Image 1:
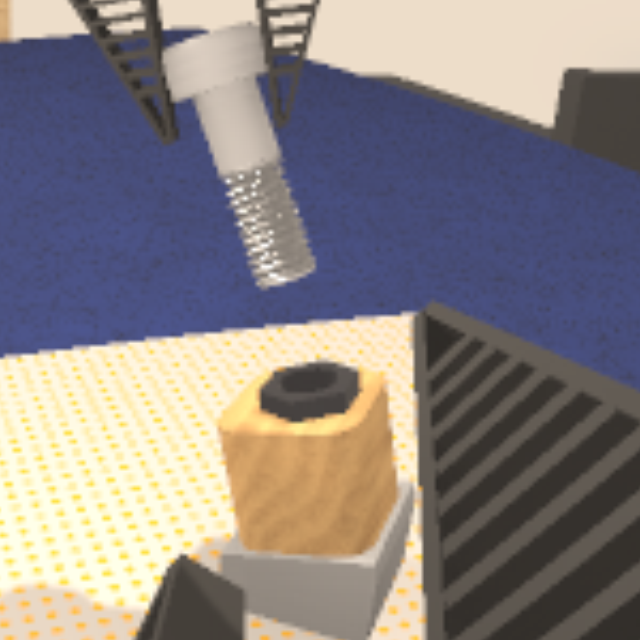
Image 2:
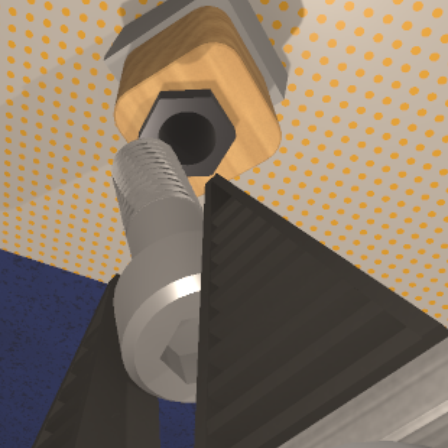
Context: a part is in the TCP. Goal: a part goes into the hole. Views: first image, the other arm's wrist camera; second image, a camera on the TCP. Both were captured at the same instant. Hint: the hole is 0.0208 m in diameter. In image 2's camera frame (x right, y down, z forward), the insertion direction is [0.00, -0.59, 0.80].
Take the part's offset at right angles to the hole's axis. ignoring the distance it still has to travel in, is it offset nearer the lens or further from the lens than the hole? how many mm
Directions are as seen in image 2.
nearer the lens, 10.7 mm
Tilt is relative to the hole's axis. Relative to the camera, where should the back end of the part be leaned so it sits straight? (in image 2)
Away from the camera
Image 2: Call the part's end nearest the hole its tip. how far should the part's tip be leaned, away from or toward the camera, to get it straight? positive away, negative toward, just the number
-4°
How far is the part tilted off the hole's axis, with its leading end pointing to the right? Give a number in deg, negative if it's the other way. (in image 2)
-11
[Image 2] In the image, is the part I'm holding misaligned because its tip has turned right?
No
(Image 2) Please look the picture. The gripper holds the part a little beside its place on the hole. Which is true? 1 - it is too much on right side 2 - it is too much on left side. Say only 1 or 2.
2
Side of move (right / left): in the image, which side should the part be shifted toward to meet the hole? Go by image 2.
Right
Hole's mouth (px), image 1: (308, 380)
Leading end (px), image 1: (287, 277)
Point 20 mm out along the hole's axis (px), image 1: (300, 325)
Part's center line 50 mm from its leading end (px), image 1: (235, 121)
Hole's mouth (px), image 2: (187, 139)
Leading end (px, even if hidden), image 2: (145, 168)
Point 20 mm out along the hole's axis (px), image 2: (187, 166)
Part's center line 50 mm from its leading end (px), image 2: (179, 265)
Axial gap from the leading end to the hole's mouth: 42.2 mm
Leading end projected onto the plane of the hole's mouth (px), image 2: (150, 109)
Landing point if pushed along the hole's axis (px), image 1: (306, 401)
